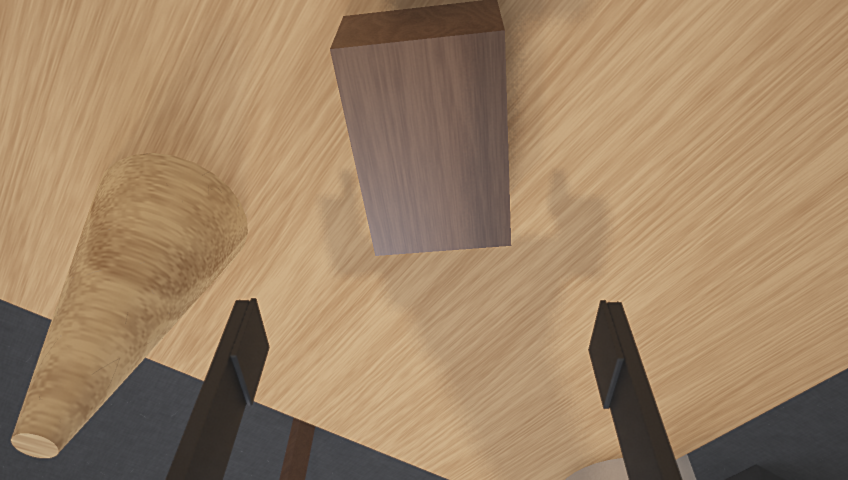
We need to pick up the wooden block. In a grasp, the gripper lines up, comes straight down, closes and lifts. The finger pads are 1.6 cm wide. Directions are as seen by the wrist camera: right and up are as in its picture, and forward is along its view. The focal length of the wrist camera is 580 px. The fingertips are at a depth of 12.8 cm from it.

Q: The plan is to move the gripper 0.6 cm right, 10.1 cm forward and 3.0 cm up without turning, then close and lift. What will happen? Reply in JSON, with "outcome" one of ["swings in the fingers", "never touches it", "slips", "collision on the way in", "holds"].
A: {"outcome": "holds"}

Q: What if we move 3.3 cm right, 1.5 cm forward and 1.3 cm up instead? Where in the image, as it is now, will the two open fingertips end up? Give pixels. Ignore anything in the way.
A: [412, 261] and [709, 262]

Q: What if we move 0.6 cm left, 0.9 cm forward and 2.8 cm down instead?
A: [250, 436] and [557, 439]

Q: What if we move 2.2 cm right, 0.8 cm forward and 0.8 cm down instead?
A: [366, 350] and [678, 352]
